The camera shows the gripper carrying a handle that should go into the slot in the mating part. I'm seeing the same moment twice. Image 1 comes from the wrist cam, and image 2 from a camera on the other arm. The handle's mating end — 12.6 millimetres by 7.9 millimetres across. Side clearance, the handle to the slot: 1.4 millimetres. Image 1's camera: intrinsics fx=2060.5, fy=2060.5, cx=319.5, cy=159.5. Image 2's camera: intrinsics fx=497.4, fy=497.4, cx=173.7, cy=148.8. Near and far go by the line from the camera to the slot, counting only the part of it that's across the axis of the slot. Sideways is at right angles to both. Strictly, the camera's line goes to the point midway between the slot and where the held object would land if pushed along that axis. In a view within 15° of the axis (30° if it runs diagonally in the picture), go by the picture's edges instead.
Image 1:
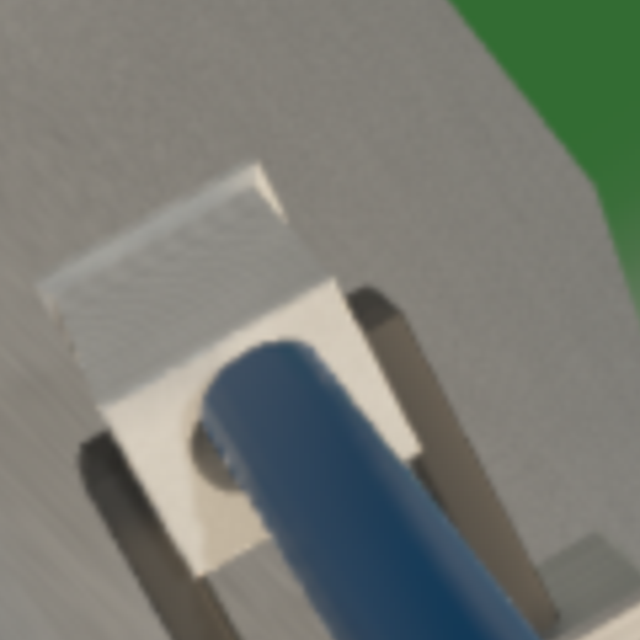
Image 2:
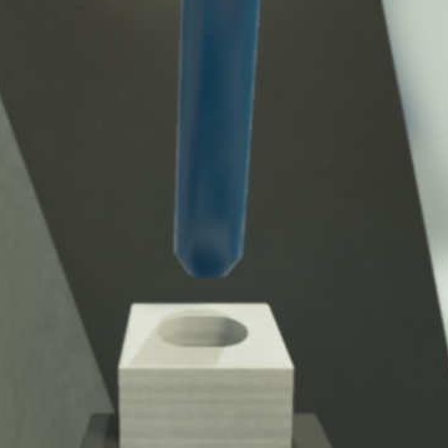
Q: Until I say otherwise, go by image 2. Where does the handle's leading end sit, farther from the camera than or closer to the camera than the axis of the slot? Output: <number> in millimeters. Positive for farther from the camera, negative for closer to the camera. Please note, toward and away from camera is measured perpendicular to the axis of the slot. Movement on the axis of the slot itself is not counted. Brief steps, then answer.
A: Image 2: leading end at (207, 271), slot at (202, 330)
Image 1: leading end at (249, 373), slot at (264, 431)
Let g be the gap along the axis, d the offset away from image 2's camera, and s the offset to the right in image 2
s ≈ 0.8 mm
In image 2 it looks 10.4 mm out along the axis: 0.89 g + 0.46 d = 10.4
In image 1 it looks -5.3 mm out along the axis: 0.42 g - 0.9 d + 0.08 s = -5.3
Solving: g = 6.9 mm, d = 9.2 mm
=> 9.2

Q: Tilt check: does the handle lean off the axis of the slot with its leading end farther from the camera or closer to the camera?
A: Farther

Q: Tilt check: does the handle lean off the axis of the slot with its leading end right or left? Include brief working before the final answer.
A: Leading end at (207, 271)
30 mm back along its center line: (215, 111)
If it were straight, that would be at (208, 108)
The difference has a component of 6.7 px right
At about 5.77 px/mm, that's 6.7 / 5.77 = 1.2 mm
Its tail end leans asin(1.2 / 30) = 2° that way, so its leading end points left
=> Left

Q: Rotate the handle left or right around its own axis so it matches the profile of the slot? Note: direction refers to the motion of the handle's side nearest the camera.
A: Left

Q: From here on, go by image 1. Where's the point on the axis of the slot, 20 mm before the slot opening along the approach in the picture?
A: (312, 513)

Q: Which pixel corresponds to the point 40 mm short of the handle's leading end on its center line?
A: (402, 595)

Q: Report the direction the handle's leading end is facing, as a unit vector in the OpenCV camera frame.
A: [-0.32, -0.33, 0.89]

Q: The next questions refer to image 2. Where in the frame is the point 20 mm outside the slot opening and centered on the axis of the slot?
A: (203, 215)

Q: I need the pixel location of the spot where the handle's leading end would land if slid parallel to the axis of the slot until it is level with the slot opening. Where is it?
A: (207, 306)

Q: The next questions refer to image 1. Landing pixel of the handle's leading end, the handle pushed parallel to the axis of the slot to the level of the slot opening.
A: (234, 349)
